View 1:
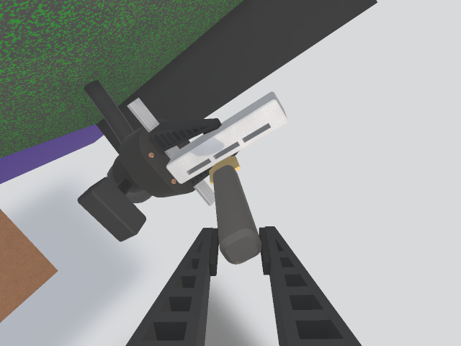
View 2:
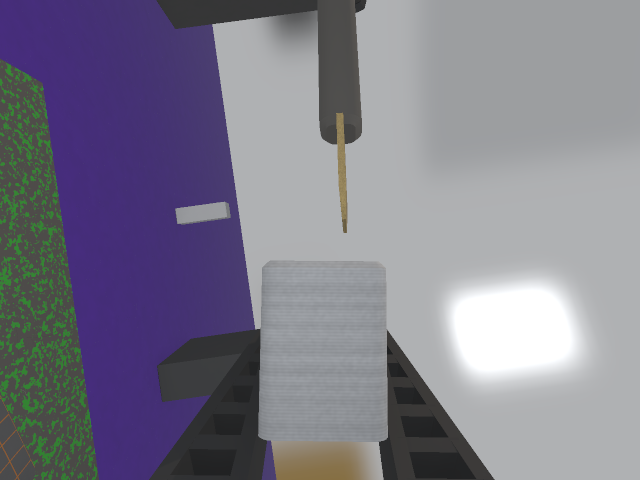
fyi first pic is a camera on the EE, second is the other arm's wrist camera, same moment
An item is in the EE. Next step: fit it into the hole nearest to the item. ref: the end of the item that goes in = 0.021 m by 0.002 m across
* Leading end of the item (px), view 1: (222, 160)
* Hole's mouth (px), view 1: (226, 150)
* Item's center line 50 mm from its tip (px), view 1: (228, 187)
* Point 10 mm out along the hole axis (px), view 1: (224, 156)
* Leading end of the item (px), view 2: (344, 226)
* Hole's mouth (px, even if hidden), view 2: (339, 269)
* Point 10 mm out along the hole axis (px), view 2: (339, 234)
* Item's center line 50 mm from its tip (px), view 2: (339, 84)
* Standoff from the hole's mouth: 12.0 mm
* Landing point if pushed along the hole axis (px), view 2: (344, 268)
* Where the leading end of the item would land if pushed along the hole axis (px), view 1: (223, 154)
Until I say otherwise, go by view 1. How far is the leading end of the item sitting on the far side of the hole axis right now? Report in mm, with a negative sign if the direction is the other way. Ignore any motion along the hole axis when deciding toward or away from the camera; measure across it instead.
3.2
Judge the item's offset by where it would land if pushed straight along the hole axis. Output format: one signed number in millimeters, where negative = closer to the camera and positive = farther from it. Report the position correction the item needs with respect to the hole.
-3.2
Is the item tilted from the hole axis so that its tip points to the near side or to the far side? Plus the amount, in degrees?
Far side, 11°
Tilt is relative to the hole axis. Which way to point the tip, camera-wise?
Toward the camera.
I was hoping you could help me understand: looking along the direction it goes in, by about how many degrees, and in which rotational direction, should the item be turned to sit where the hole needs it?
5° counterclockwise
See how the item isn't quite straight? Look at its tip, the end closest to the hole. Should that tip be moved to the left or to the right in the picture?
Right
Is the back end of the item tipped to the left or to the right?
right
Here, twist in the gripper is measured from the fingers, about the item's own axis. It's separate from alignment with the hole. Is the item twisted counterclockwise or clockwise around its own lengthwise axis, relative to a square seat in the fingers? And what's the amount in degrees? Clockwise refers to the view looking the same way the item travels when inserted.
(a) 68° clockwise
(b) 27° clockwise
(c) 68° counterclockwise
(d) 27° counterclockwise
d
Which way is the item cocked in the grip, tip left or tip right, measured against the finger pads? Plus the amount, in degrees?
Left, 6°
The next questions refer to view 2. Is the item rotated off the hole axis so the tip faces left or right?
Right
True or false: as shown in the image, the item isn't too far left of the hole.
True
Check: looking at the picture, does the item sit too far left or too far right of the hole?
Too far right
